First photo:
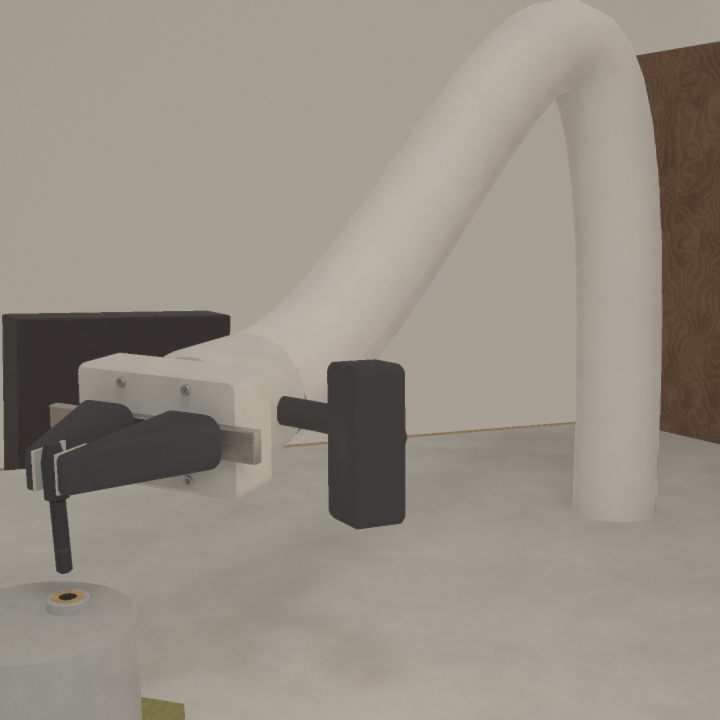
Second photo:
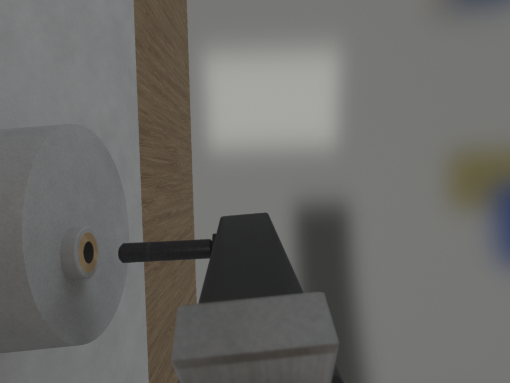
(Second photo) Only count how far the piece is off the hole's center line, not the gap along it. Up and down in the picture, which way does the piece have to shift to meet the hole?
Up
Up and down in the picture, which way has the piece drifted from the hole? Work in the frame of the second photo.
Down
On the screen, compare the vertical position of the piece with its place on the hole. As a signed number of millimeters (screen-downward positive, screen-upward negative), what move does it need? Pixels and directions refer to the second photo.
-1.2 mm
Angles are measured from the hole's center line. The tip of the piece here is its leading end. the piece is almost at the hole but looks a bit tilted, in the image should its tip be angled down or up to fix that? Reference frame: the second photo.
its tip should be angled down.
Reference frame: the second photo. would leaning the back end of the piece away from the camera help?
no
